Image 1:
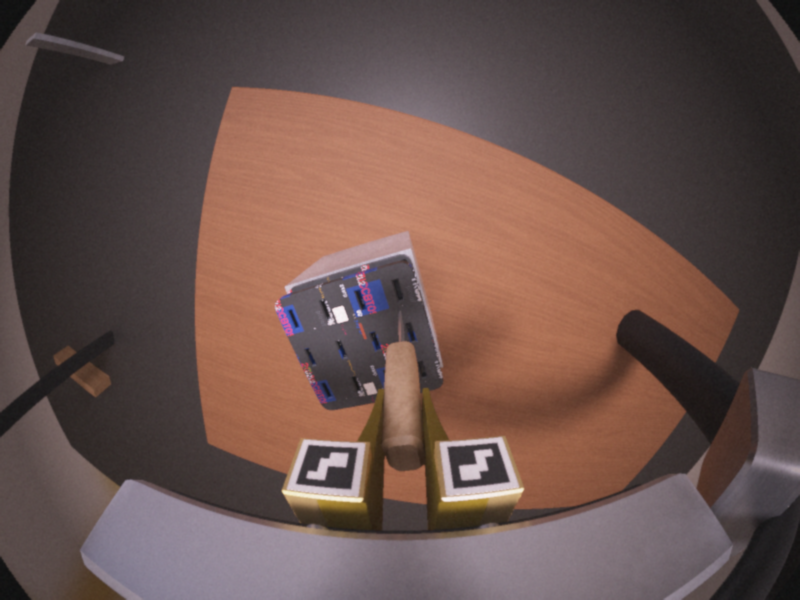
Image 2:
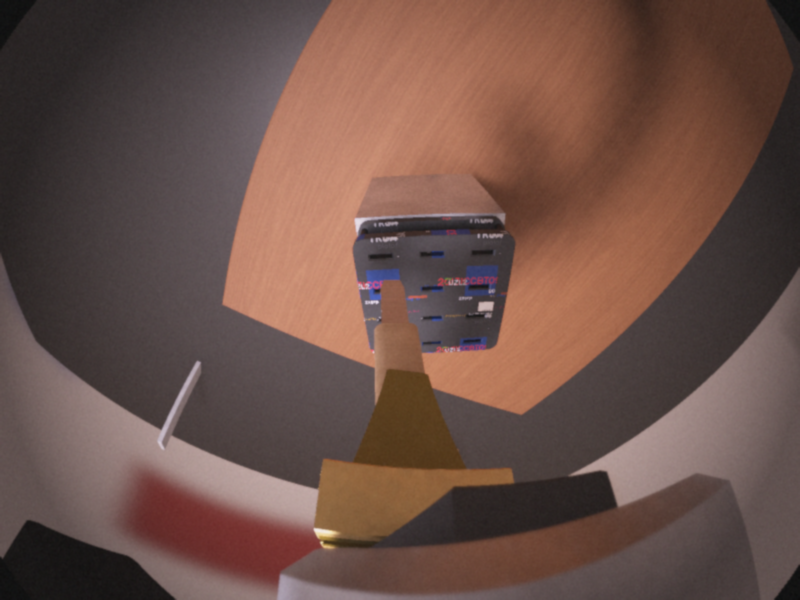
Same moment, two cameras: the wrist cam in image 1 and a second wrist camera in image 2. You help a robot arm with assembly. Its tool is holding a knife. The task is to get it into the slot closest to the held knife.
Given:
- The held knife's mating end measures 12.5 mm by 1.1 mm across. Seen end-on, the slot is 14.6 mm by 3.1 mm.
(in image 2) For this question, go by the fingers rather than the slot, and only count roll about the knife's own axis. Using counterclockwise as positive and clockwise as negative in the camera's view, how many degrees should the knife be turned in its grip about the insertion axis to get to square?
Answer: -9°
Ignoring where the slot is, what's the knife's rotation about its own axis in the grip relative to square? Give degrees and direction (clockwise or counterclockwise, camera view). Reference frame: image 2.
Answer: 9° counterclockwise
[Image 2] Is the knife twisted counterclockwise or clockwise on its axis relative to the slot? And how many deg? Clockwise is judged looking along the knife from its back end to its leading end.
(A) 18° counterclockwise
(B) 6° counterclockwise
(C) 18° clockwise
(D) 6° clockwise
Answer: D
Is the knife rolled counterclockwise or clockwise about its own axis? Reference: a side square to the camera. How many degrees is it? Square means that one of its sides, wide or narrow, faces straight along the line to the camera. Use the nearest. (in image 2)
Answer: 5° clockwise
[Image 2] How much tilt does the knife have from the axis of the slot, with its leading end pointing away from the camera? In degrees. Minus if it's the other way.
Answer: +1
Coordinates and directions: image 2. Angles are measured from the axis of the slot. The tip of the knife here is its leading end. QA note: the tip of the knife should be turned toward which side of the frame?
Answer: Right
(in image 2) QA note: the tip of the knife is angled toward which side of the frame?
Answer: Left
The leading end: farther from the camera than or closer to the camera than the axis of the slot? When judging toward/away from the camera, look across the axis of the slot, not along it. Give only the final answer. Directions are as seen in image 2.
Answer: closer
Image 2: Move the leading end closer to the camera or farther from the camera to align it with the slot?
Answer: farther
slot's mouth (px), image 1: [398, 290]
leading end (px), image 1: [401, 316]
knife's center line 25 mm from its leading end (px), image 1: [401, 338]
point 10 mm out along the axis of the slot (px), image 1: [397, 295]
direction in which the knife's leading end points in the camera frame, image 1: [-0.01, -0.42, 0.91]
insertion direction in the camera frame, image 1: [0.00, -0.35, 0.94]
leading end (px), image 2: [391, 280]
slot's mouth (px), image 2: [380, 257]
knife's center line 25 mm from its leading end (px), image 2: [394, 308]
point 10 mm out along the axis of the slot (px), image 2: [379, 265]
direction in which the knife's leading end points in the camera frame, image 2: [-0.08, -0.61, 0.79]
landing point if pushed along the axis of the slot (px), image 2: [393, 256]
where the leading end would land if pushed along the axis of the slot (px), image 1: [401, 301]
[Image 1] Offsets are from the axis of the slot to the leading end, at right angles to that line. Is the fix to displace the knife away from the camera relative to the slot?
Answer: No
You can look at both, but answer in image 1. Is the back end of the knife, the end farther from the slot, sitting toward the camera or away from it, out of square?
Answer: Away from it
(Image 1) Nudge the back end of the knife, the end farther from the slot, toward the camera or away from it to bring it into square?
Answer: Toward the camera
